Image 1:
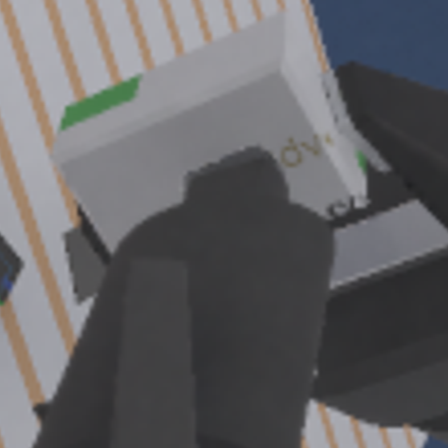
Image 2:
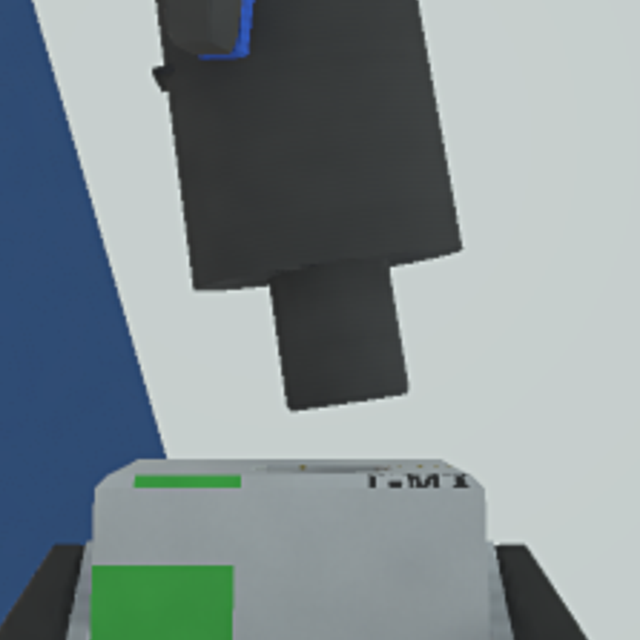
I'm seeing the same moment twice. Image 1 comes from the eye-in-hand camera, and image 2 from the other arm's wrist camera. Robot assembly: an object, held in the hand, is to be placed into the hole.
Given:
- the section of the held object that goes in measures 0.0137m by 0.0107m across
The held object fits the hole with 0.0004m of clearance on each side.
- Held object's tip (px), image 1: (240, 188)
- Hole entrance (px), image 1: (232, 185)
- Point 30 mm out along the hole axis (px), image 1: (220, 324)
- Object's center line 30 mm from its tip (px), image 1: (193, 343)
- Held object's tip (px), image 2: (348, 403)
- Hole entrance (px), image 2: (321, 467)
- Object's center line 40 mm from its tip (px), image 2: (294, 56)
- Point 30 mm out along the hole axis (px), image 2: (320, 189)
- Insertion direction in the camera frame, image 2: [0.00, 0.98, -0.20]
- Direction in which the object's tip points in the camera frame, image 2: [0.15, 0.97, -0.21]
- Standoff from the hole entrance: 0.0067 m
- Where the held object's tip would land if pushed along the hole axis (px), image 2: (349, 466)
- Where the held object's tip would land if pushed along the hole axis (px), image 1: (242, 162)
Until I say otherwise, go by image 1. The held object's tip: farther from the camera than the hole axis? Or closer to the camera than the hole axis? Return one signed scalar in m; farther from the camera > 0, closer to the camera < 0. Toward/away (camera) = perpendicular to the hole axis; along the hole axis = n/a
-0.0040
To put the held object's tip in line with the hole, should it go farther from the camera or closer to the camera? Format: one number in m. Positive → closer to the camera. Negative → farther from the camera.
-0.0040
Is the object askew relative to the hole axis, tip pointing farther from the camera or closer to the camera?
Closer
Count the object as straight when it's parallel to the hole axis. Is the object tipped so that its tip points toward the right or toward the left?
Its tip points toward the right.
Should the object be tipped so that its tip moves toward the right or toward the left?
Its tip should move toward the left.
